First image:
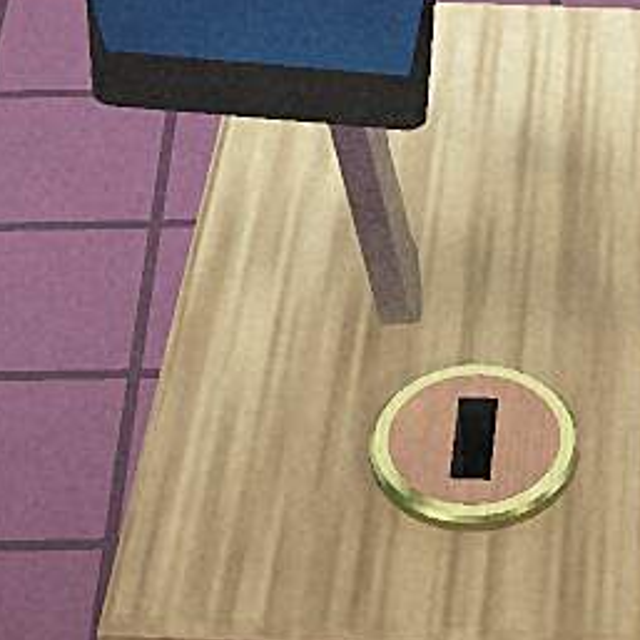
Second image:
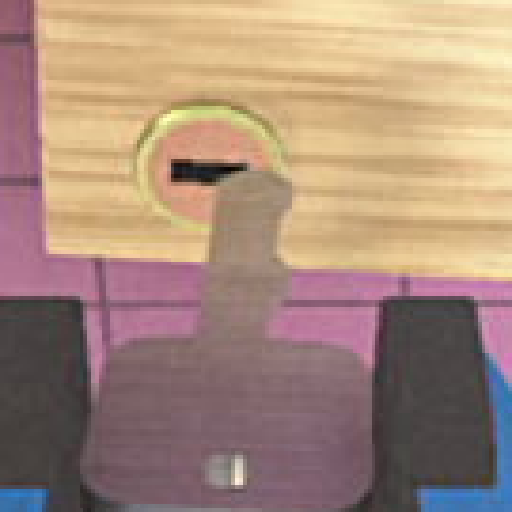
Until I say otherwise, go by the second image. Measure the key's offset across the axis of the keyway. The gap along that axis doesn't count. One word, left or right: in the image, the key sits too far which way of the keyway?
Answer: right
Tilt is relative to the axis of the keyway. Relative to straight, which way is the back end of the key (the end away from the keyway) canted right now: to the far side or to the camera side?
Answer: Camera side
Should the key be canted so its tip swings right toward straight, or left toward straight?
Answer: Left
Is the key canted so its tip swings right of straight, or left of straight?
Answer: Right
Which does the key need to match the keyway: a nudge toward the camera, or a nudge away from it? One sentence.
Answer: It needs a nudge away from the camera.
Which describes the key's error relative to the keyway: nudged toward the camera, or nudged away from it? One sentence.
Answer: It's nudged toward the camera.
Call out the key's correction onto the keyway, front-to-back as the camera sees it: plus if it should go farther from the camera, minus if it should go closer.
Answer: +5.6 mm
